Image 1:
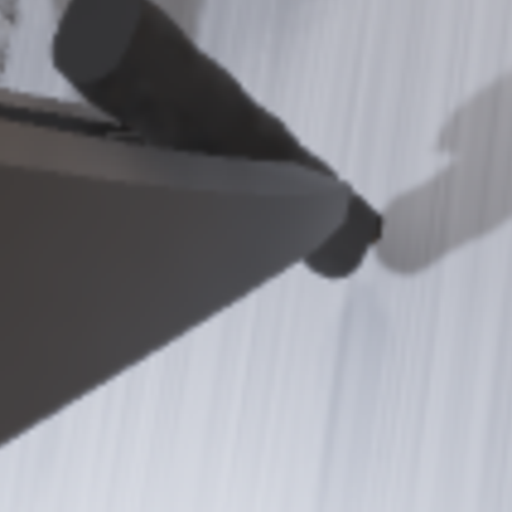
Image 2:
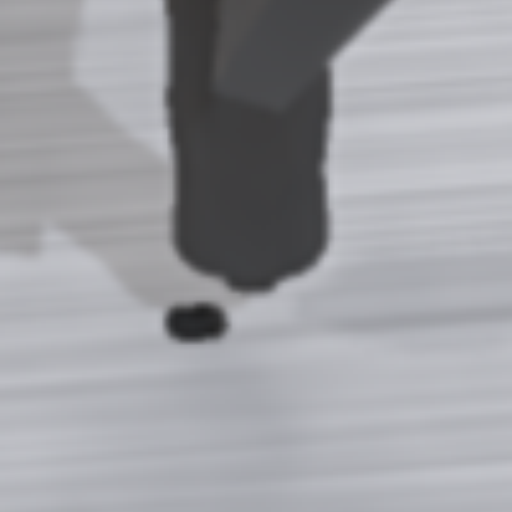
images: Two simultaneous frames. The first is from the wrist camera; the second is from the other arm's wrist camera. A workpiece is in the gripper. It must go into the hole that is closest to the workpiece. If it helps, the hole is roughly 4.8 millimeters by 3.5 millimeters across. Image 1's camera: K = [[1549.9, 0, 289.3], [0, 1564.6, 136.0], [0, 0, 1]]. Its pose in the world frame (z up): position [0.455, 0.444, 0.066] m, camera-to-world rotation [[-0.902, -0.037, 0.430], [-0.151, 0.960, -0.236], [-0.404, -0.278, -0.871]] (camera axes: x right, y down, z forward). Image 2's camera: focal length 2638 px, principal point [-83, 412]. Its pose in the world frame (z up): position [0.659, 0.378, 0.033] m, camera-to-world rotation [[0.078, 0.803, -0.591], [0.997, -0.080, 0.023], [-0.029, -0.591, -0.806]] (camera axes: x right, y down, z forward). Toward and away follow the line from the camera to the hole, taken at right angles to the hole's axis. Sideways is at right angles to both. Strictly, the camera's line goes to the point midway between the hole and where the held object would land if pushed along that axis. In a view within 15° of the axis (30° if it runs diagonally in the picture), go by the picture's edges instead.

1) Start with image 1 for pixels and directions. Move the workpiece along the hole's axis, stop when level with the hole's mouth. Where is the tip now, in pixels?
[366, 256]

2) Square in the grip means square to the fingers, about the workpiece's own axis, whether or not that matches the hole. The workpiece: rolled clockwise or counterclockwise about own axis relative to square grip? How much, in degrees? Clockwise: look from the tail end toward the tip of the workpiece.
Can't tell exactly from this view: somewhere between 16.0 degrees clockwise and 12.0 degrees counterclockwise. I'd look again from closer, or from another side.

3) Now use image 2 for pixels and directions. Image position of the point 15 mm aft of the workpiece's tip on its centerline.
[249, 146]

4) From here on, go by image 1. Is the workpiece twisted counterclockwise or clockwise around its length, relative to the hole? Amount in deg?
Hard to tell from this view: somewhere between 32.0 degrees clockwise and 4.0 degrees clockwise. A closer look or another angle would help.

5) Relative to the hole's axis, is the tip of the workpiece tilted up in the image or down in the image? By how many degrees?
Down, 4.3 degrees

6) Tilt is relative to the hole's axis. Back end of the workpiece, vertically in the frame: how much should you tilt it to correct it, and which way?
4.3°, down

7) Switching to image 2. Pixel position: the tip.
[251, 279]

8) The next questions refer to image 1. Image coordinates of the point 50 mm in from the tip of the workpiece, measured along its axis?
[188, 108]

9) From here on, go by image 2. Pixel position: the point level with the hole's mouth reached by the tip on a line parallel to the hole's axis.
[247, 316]

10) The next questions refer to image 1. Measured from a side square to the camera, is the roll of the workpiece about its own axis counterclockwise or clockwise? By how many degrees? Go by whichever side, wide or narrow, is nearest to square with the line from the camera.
Can't tell exactly from this view: probably between 7.0 degrees counterclockwise and 48.0 degrees counterclockwise. I'd look again from closer, or from another side.

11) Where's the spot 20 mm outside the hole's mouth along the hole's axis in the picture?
[312, 191]

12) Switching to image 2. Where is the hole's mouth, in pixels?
[196, 322]

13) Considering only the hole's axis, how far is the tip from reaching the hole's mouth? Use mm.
5 mm

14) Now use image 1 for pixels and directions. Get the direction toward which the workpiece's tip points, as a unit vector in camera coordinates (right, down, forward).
[0.39, 0.36, 0.85]

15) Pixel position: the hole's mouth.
[369, 227]

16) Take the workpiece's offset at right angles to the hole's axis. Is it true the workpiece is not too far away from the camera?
Yes

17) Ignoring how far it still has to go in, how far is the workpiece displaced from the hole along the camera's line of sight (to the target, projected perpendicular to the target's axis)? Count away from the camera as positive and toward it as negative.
-2 mm

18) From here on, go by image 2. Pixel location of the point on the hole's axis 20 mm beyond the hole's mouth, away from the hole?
[212, 147]

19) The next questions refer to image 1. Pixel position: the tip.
[354, 248]

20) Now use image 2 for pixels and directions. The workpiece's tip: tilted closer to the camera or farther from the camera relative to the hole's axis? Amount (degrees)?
Farther, 0.8 degrees
